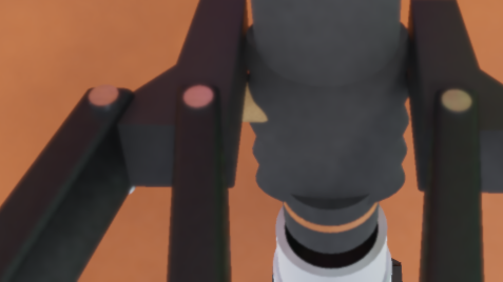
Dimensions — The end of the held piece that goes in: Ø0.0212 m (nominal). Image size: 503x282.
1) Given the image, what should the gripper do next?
It's lined up and straight, so guide it straight in.
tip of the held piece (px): (331, 213)
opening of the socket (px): (331, 226)
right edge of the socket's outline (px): (378, 225)
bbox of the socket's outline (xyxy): [284, 187, 378, 268]
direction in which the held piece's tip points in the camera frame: [0.03, 0.77, 0.64]
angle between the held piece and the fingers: 89 deg
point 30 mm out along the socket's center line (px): (329, 142)
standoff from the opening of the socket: 5.1 mm
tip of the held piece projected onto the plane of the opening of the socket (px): (331, 226)
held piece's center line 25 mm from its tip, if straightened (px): (329, 141)
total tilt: 0 deg
